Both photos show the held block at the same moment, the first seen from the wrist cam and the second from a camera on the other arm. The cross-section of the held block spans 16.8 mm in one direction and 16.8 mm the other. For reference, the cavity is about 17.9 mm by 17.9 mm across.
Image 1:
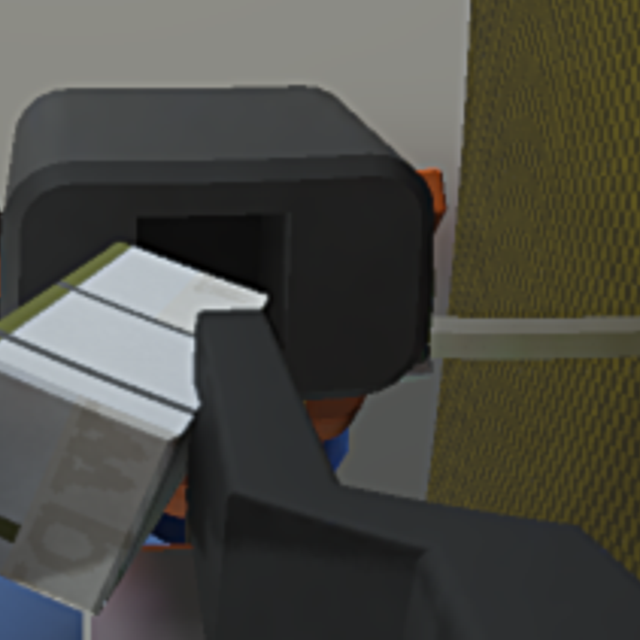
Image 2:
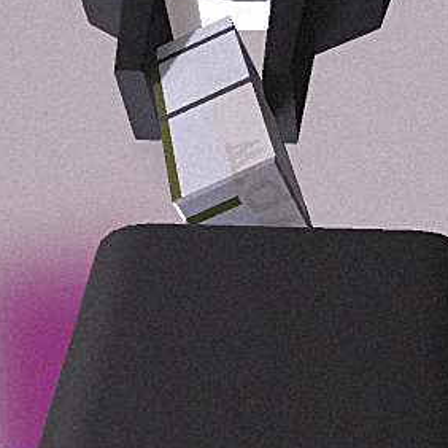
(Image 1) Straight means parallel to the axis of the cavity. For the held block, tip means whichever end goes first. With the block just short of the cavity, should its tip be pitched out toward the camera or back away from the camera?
Out toward the camera
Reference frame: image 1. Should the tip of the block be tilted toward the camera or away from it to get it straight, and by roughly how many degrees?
Toward the camera, 12°
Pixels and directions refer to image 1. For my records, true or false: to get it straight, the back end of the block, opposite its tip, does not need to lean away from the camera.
False
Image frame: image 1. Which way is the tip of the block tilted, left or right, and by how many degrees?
Right, 13 degrees
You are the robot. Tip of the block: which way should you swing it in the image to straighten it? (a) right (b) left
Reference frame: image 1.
b
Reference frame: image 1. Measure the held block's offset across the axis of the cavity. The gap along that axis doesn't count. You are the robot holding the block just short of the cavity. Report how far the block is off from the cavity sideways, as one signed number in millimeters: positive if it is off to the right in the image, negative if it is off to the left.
-6.5 mm
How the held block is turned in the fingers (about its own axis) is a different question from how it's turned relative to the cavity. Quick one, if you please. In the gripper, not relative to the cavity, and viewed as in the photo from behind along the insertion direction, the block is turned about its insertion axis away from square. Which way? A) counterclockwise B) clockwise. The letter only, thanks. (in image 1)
B
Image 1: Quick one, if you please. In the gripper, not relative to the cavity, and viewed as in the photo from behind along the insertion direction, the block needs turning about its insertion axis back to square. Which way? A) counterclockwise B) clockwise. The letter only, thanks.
A
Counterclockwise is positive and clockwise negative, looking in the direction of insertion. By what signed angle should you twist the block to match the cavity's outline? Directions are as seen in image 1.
+19°
